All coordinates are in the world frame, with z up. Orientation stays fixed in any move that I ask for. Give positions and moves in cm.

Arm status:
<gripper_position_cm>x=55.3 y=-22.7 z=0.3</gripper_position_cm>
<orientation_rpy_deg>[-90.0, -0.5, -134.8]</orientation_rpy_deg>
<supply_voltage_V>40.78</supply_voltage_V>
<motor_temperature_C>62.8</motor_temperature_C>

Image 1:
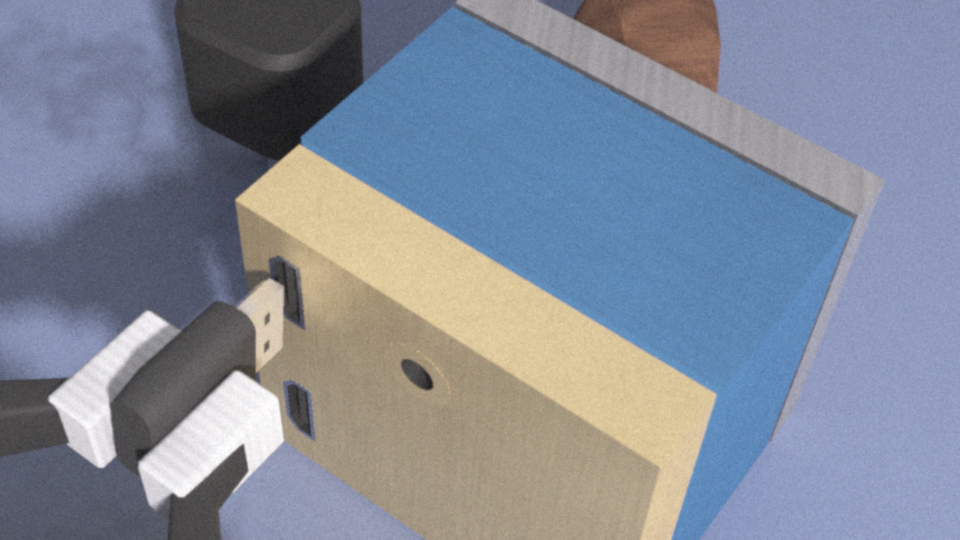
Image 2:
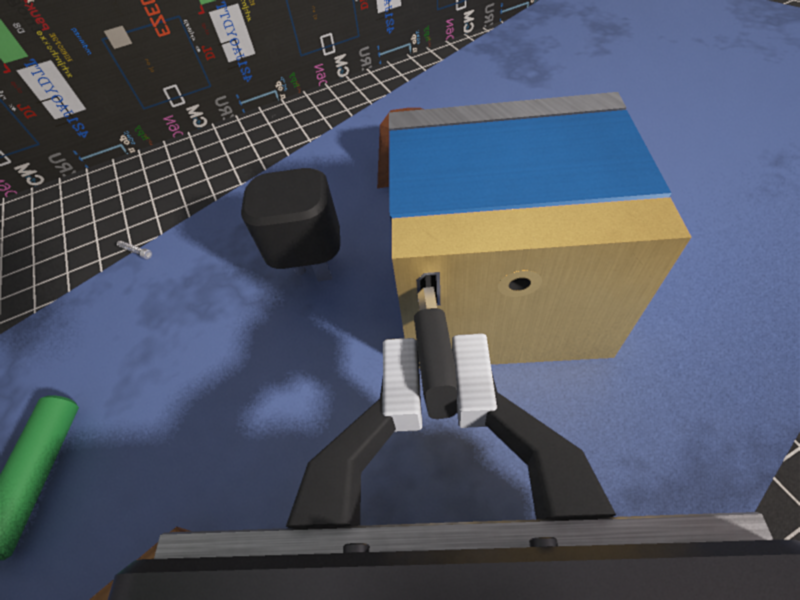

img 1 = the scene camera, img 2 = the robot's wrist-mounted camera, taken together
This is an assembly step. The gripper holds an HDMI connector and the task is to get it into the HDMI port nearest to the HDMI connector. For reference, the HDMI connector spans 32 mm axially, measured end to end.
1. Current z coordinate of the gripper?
0.3
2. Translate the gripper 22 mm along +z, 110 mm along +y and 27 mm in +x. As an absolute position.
x=58.0 y=-11.7 z=2.5
